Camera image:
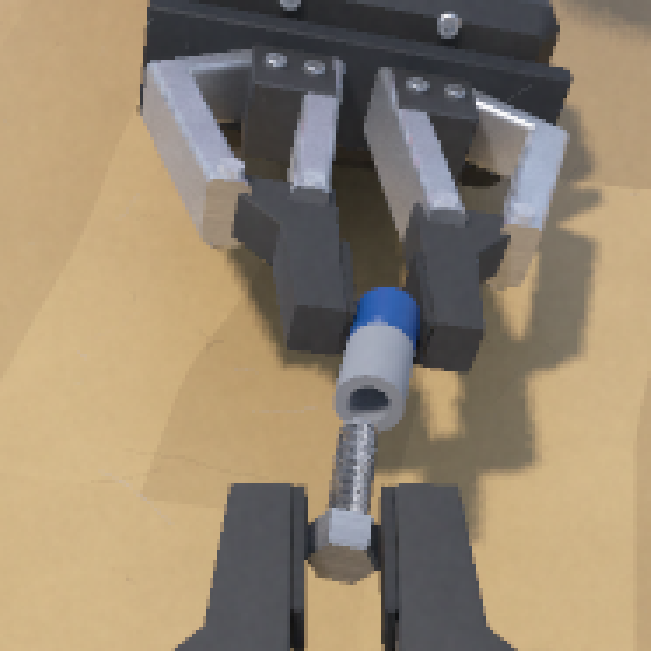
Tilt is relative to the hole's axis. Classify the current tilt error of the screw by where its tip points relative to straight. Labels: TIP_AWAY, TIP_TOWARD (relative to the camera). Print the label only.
TIP_TOWARD

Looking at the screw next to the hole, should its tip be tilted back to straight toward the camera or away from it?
Its tip should be tilted back away from the camera.

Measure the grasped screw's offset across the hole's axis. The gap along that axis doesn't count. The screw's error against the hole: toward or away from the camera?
Toward

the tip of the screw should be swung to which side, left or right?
right

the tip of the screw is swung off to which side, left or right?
left
